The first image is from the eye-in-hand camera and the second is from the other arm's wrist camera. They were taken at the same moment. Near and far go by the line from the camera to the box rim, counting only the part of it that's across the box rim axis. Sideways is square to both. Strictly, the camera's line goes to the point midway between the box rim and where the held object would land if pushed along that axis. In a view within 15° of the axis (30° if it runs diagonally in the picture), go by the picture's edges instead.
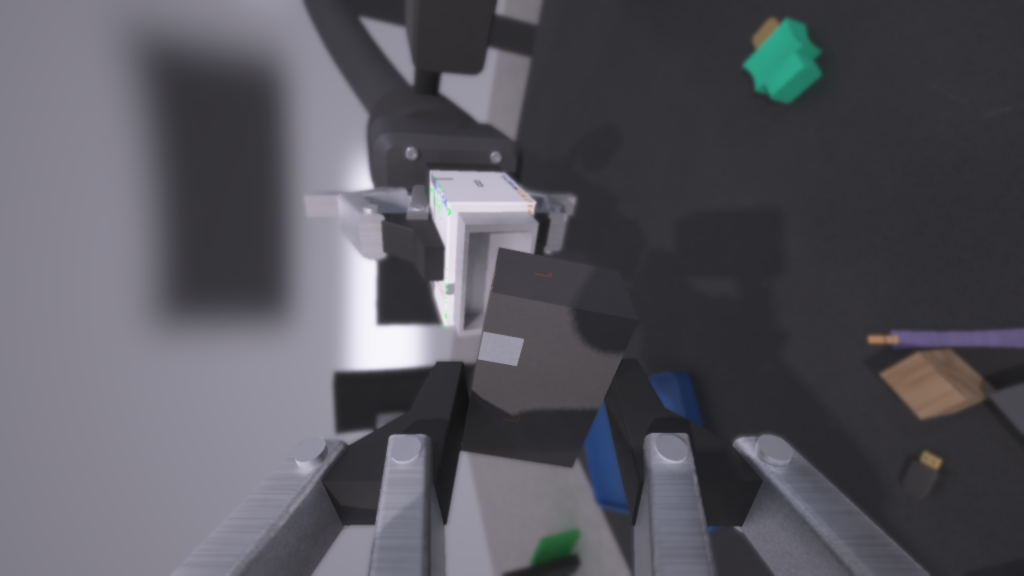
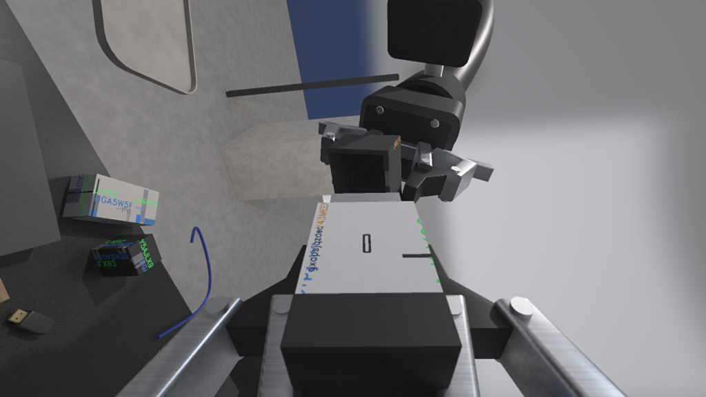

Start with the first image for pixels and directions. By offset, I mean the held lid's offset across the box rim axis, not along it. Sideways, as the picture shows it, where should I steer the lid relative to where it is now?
Further left
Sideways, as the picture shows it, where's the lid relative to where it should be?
Too far right
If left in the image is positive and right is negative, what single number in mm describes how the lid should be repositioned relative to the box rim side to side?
+1.9 mm
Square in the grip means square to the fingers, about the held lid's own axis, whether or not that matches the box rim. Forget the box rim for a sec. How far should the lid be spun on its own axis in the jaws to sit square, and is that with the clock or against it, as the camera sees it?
14 degrees against the clock
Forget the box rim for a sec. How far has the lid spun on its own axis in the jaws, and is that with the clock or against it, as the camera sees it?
14 degrees with the clock
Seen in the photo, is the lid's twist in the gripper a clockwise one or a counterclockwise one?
It's a clockwise twist.
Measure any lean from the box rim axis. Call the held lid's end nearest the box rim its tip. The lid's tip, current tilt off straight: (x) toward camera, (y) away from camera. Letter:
y
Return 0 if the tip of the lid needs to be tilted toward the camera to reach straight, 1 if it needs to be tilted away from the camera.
0
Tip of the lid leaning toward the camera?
No
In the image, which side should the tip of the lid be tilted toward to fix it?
Left
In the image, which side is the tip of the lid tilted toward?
Right
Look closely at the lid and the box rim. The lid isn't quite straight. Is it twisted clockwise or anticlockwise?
clockwise
